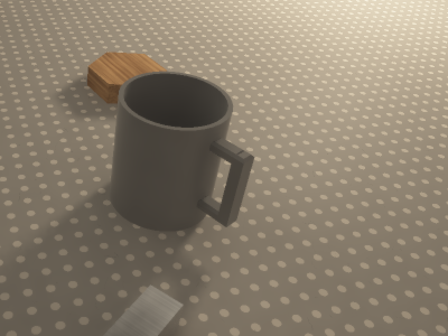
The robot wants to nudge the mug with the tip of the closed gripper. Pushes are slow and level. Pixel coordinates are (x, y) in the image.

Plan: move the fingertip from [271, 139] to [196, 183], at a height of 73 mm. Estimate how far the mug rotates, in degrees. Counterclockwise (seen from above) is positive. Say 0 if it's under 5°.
-46
